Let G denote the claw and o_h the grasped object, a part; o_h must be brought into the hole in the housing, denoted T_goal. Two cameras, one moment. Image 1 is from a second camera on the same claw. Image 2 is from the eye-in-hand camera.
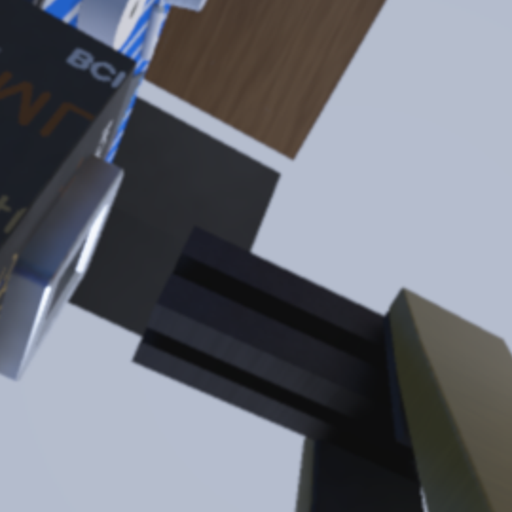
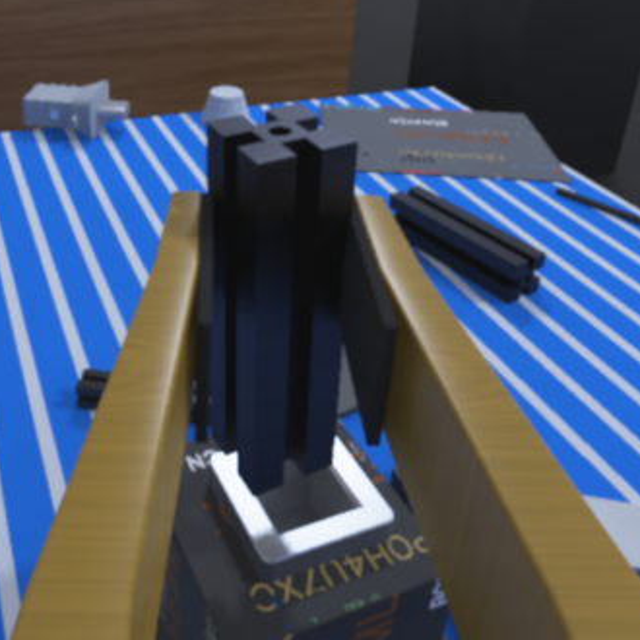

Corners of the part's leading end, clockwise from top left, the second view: [210, 435], [286, 407], [333, 464], [252, 497]
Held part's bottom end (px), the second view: [270, 449]
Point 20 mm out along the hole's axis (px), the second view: [304, 420]
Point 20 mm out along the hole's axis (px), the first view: [167, 321]
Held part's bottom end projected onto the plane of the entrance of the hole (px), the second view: [266, 504]

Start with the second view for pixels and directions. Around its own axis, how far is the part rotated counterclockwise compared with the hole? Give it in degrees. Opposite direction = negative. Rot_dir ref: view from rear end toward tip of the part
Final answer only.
3

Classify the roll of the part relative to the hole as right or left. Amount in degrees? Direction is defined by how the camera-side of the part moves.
Right, 3 deg
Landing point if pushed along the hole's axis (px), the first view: [77, 253]
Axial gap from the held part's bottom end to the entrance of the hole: 16.8 mm
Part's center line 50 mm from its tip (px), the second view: [276, 259]
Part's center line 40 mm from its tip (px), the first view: [352, 380]
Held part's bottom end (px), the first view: [162, 294]

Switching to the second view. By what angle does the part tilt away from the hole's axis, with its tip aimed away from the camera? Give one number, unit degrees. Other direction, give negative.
1

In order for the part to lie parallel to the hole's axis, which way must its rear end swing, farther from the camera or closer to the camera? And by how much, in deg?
Farther, 1 deg
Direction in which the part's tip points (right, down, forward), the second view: [0.01, 0.89, 0.45]

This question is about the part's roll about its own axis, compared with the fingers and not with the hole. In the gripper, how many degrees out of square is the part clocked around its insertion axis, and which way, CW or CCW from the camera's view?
26° CCW
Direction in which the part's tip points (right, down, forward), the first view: [-0.89, -0.42, -0.19]

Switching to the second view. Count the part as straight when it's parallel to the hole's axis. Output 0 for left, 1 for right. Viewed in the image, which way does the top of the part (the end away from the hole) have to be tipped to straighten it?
1

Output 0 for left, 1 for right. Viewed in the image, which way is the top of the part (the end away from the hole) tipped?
0
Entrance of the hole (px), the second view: [298, 485]

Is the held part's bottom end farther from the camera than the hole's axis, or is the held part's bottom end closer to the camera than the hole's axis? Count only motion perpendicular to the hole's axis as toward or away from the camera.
Closer

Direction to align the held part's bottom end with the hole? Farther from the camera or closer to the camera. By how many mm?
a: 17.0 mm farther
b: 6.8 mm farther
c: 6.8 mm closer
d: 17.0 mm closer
b
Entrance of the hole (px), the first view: [71, 276]
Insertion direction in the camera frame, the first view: [-0.87, -0.44, -0.22]

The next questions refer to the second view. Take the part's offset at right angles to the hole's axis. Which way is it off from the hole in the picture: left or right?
Left

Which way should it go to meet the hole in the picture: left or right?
Right

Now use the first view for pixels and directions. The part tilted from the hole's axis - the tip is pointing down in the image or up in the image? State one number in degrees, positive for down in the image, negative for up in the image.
1
